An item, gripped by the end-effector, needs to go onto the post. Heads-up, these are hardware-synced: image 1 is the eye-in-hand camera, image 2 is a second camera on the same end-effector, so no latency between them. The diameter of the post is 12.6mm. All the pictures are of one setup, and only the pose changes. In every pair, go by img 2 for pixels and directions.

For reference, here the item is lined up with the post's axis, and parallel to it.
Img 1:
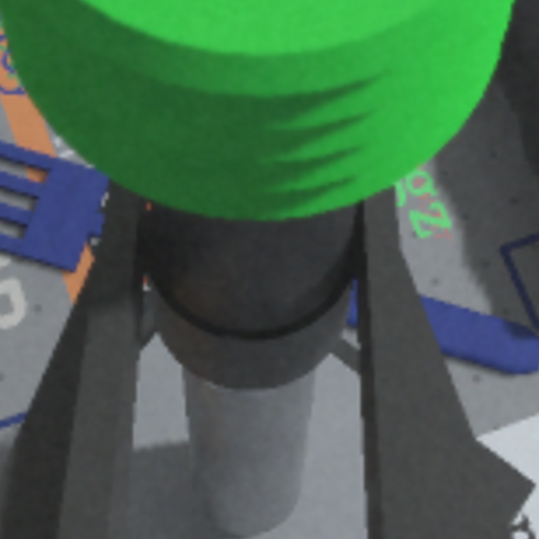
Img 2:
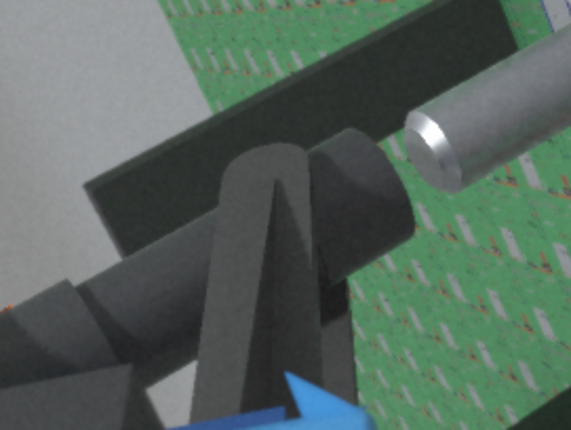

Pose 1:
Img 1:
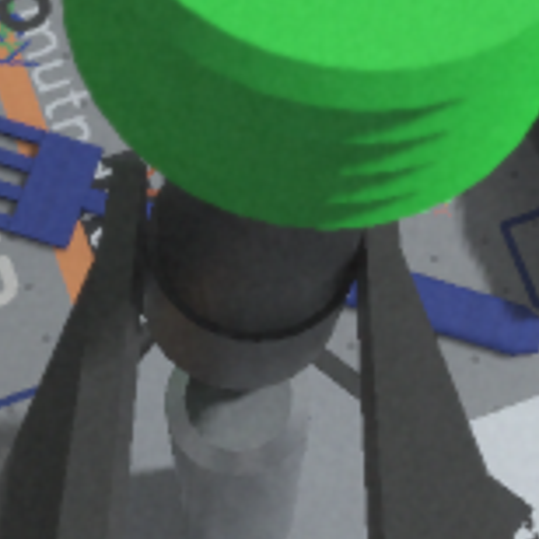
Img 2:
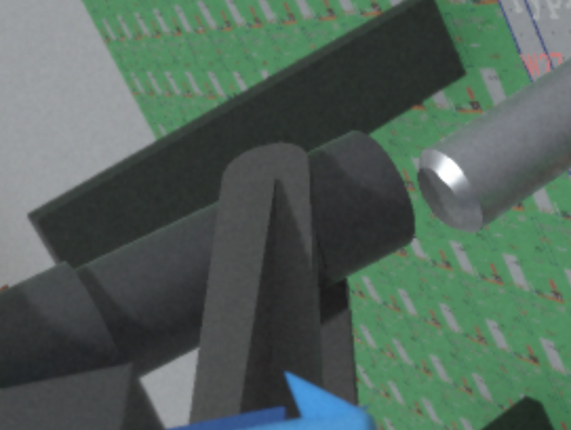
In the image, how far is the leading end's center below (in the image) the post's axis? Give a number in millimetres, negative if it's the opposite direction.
-5.2
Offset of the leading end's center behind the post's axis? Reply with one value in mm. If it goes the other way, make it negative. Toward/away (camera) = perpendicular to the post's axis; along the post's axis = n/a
6.0
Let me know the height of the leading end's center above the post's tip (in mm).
3.7 mm

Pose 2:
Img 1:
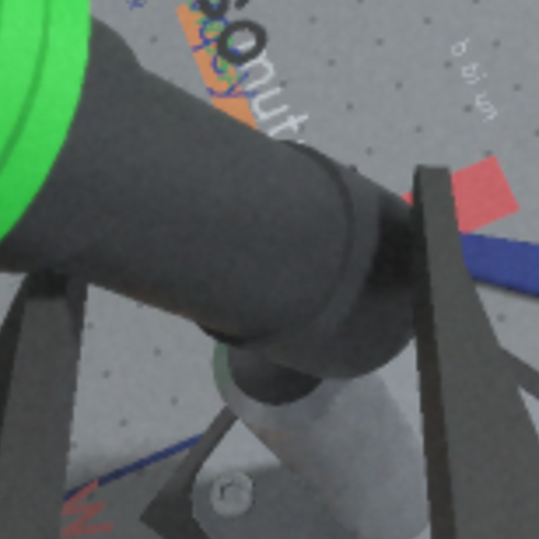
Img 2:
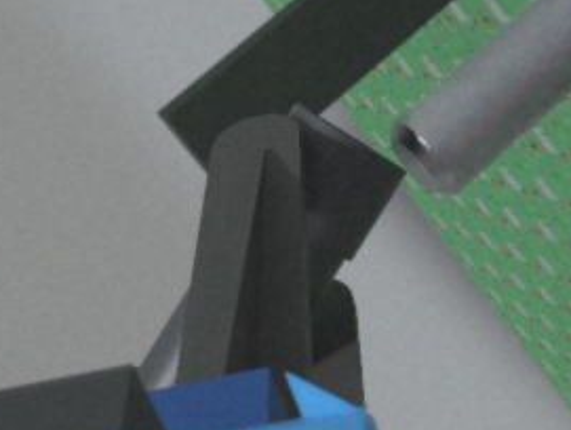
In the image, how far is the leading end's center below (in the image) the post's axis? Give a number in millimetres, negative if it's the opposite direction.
-8.2
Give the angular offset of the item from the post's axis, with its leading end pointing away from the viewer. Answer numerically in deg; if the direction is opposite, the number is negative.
-12
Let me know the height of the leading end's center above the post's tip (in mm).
3.7 mm

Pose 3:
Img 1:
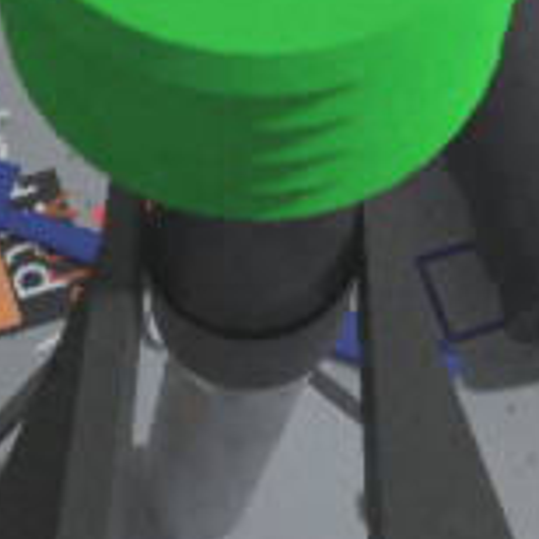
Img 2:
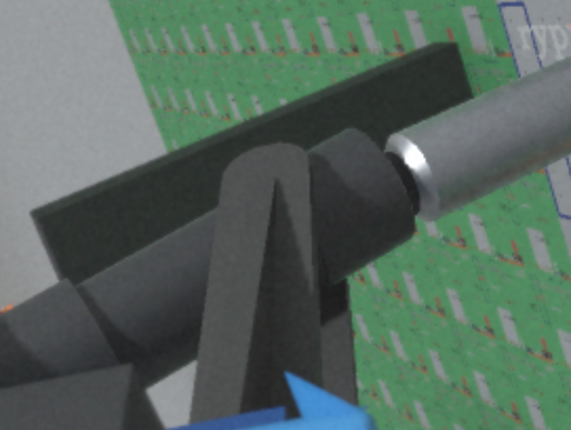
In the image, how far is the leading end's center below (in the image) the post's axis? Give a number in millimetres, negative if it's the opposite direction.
-1.2
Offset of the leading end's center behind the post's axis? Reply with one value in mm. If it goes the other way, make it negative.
1.8
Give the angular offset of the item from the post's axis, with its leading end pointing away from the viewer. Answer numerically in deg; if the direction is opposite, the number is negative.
-3
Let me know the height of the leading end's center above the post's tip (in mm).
2.0 mm

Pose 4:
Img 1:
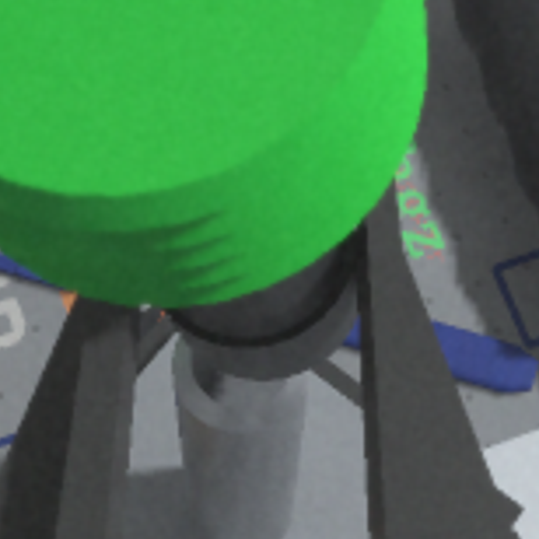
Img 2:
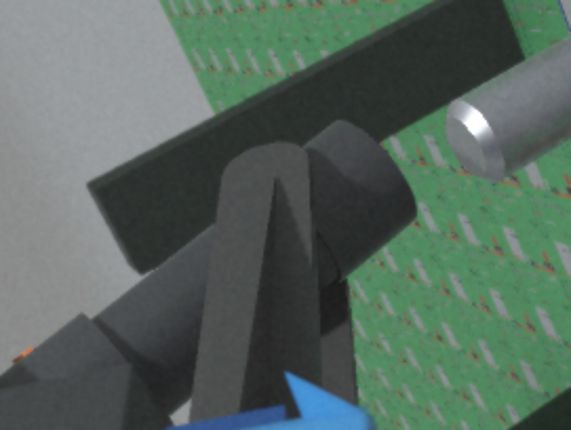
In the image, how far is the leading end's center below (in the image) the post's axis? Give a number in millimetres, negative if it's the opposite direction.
-3.3
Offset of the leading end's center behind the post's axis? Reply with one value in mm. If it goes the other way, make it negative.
0.9
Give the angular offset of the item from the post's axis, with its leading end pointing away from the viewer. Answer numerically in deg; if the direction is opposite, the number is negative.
1
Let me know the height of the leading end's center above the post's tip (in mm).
12.4 mm

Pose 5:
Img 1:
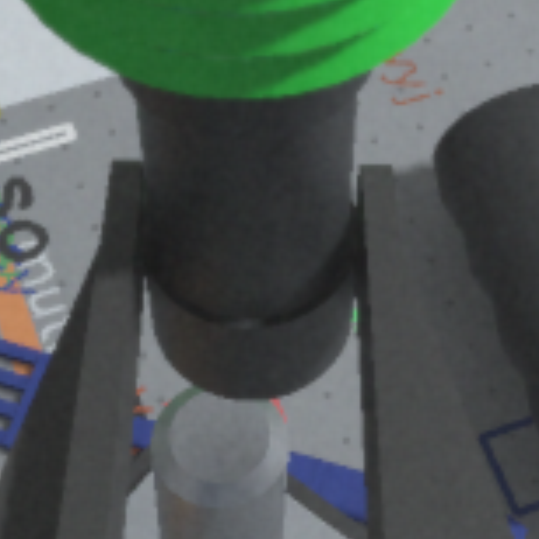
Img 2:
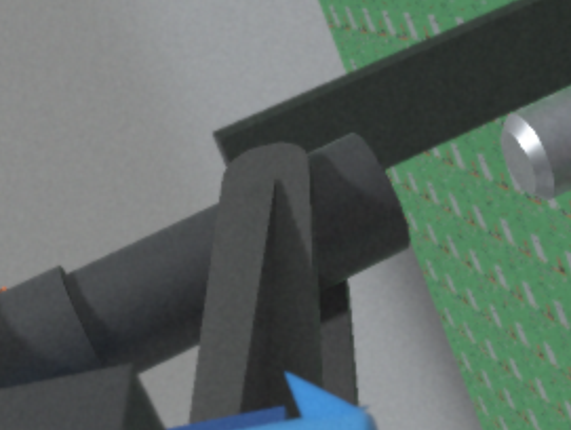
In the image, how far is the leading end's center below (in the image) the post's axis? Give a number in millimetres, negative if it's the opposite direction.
-4.2
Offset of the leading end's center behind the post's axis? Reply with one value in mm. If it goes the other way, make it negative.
0.9
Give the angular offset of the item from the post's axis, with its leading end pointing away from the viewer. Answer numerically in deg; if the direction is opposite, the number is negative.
-1
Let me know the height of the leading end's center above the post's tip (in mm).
18.2 mm
